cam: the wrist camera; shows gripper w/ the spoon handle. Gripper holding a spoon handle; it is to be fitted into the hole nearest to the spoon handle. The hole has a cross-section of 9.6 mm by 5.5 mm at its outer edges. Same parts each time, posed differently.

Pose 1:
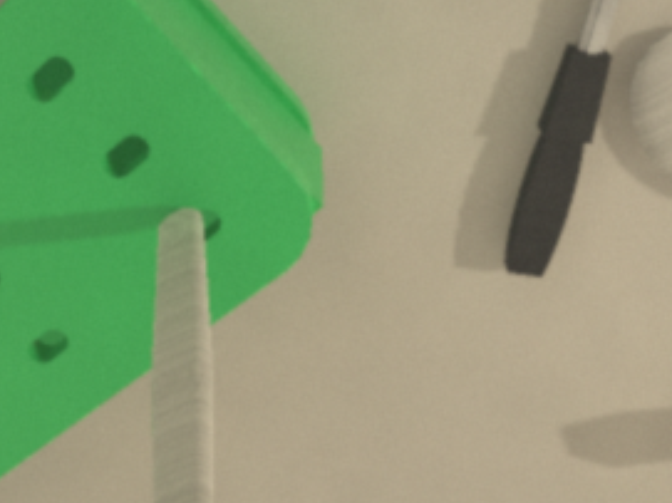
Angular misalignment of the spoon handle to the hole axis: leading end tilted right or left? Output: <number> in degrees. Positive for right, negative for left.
-6

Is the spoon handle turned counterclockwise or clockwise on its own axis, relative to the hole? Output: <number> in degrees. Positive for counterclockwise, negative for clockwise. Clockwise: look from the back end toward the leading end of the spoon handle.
-16

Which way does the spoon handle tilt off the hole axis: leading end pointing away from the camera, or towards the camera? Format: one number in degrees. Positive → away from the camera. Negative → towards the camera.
7

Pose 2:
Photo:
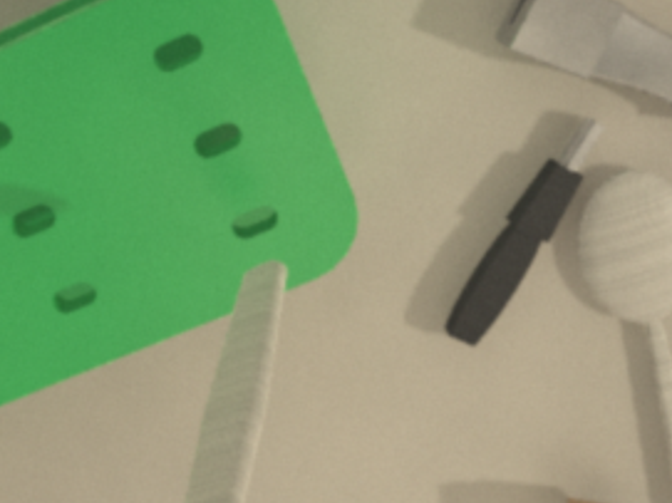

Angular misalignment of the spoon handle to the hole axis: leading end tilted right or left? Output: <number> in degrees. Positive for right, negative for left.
7

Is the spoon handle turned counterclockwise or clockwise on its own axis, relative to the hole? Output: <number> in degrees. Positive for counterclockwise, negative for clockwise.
0

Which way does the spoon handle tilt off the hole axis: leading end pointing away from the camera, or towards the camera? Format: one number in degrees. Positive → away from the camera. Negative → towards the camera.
8

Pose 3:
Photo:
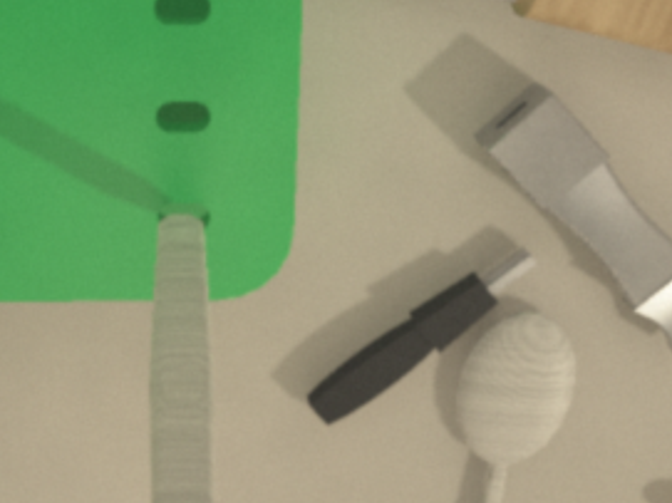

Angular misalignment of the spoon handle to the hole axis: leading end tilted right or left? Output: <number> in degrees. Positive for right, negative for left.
0

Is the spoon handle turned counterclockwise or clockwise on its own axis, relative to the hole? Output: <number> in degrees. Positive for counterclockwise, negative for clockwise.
0

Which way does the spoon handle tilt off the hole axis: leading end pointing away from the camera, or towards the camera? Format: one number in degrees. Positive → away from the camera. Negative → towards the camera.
0

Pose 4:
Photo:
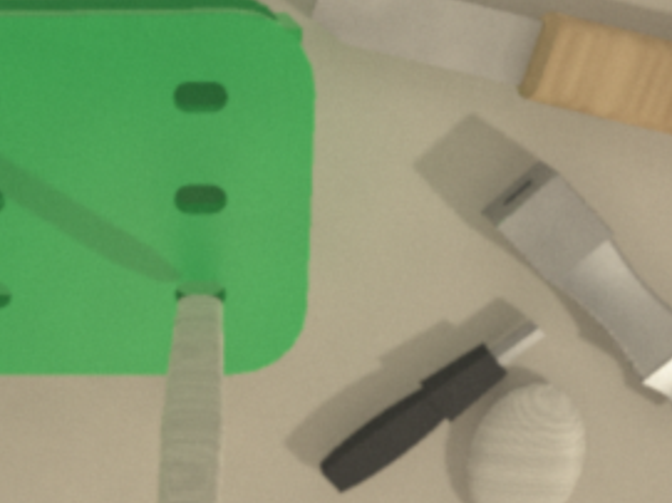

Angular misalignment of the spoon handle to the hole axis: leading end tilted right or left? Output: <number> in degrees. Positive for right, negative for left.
1

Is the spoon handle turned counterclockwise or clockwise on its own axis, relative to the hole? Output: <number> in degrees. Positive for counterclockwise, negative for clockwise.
0

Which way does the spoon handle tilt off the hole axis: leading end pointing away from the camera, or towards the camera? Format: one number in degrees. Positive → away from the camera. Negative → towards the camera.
7

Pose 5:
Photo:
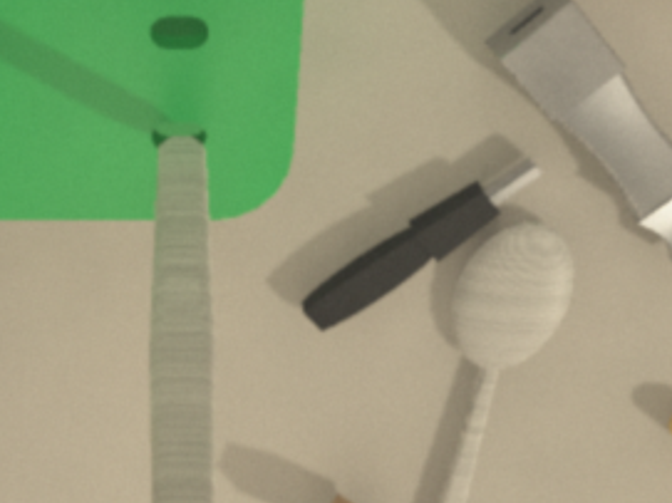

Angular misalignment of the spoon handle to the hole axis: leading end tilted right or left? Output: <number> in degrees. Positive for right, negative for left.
0

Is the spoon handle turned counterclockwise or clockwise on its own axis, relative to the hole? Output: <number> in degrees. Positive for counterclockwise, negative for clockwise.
0

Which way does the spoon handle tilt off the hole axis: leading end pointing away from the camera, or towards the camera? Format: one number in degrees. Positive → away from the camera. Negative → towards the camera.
0

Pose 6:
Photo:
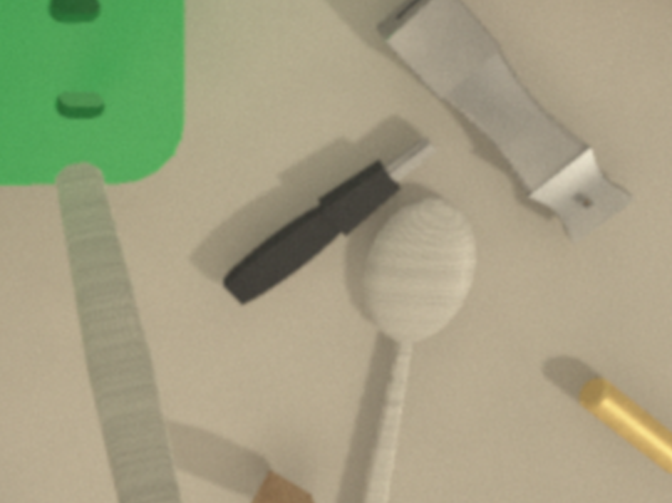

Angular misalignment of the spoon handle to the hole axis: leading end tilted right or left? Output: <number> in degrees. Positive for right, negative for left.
-10

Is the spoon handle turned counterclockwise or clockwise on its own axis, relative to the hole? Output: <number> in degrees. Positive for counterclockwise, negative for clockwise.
7
